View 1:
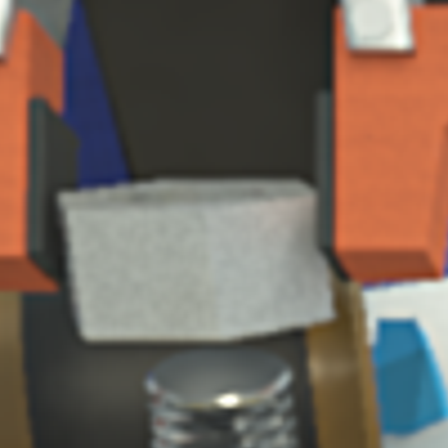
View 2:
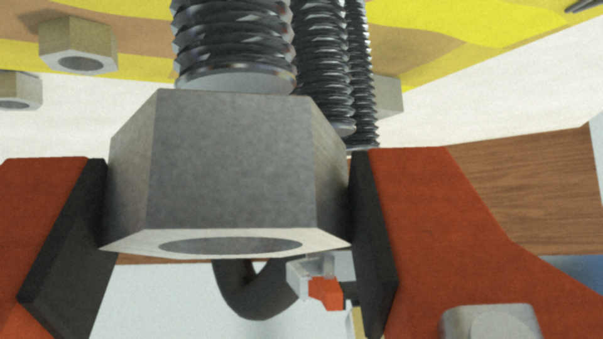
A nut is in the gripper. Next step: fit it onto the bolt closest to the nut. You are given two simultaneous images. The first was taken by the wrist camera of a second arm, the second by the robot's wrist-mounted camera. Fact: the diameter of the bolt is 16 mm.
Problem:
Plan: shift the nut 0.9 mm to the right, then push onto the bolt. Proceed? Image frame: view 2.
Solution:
Not yet. Tilt the nut's tail end 5° to the right and 12° away from the viewer, pivoting on its leading end. Then make that move, and push it straight on.

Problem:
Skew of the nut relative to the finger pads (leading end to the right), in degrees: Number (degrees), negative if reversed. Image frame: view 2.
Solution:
0
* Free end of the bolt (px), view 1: [218, 372]
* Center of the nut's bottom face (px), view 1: [203, 319]
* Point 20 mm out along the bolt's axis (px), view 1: [195, 200]
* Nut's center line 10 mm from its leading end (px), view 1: [191, 228]
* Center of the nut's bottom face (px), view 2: [234, 140]
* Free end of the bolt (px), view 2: [237, 91]
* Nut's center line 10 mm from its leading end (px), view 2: [233, 217]
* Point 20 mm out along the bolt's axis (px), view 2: [249, 247]
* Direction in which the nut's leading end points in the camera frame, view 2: [-0.04, -0.95, 0.31]
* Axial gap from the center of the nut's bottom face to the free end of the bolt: 6.3 mm
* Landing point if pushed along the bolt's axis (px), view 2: [231, 92]
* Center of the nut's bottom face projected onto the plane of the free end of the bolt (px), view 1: [210, 371]

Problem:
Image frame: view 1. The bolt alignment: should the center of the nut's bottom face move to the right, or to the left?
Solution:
Right
